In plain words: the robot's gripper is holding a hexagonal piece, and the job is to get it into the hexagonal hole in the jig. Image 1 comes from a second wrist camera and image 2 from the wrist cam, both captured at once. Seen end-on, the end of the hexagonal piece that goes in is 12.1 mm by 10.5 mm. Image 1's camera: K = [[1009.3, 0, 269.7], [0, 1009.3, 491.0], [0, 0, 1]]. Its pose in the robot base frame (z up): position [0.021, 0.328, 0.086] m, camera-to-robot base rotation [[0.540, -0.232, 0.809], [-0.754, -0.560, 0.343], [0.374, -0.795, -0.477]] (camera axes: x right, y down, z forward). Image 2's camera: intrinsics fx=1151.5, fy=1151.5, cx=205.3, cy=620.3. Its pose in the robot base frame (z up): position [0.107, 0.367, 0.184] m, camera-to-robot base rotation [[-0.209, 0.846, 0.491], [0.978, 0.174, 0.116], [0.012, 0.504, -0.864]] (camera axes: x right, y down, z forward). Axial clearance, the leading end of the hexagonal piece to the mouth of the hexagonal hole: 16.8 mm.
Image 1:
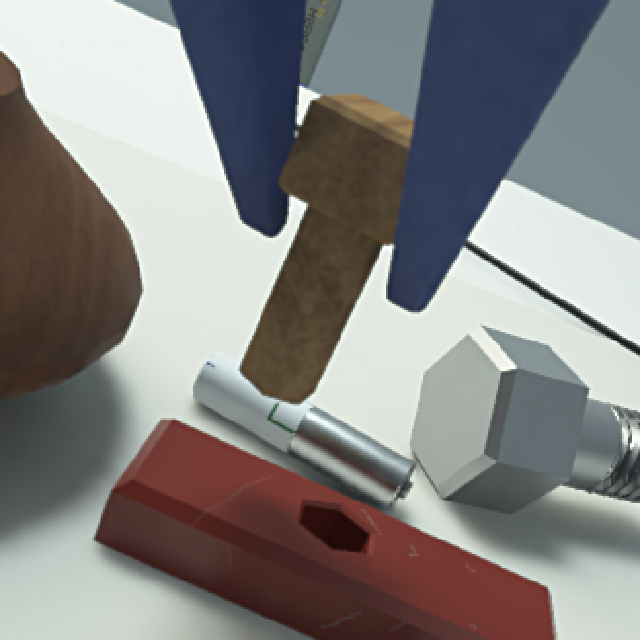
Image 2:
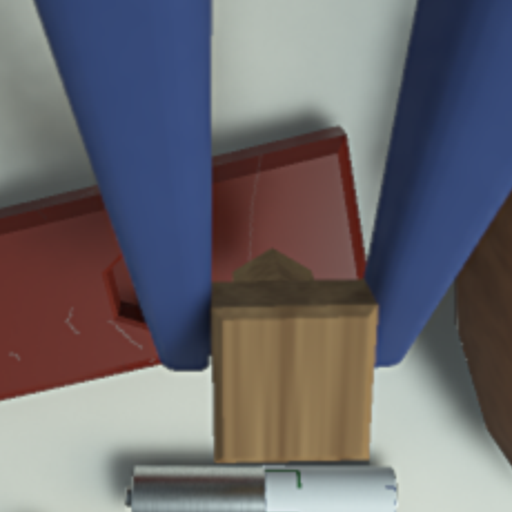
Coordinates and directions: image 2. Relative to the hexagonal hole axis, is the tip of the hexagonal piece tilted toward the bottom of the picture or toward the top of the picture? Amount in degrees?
0 degrees

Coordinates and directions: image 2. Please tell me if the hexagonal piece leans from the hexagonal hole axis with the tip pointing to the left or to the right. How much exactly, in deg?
0 degrees

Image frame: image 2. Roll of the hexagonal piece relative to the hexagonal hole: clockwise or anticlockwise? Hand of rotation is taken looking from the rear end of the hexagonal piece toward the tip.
clockwise

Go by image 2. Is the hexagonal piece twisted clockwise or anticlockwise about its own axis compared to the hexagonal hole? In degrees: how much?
12 degrees clockwise

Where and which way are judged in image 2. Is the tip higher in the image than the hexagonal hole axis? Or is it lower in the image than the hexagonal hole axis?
higher
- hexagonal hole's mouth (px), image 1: (337, 526)
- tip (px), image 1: (274, 385)
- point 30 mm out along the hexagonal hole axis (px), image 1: (424, 358)
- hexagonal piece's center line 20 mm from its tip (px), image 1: (330, 261)
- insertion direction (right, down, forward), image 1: [-0.37, 0.80, 0.48]
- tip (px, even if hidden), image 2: (271, 292)
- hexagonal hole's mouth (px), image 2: (148, 287)
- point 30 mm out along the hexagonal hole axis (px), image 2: (141, 347)
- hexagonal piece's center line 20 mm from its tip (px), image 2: (281, 335)
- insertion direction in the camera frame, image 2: [-0.01, -0.50, 0.86]
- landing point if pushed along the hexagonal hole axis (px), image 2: (264, 263)
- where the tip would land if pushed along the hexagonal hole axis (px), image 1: (233, 478)

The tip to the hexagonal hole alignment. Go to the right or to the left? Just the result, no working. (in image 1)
right

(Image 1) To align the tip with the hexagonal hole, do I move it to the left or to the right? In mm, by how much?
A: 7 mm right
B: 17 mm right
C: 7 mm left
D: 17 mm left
B
